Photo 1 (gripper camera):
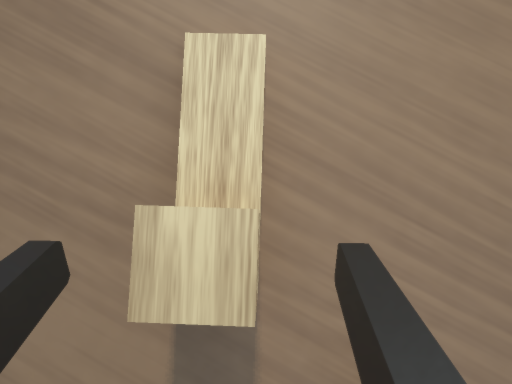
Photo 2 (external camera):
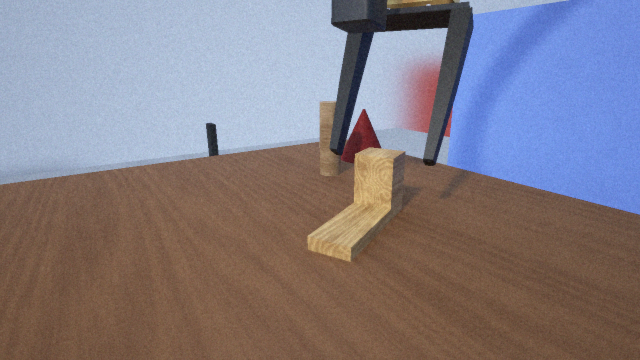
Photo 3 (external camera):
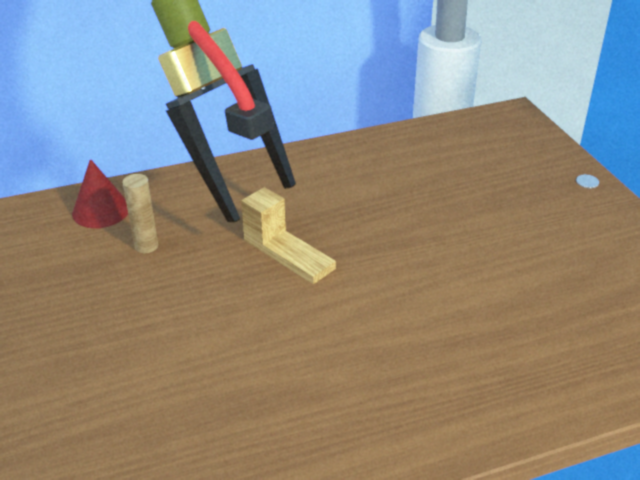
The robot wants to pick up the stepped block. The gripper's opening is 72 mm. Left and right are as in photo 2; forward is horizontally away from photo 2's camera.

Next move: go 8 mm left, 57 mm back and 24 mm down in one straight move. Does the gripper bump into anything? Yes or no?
No
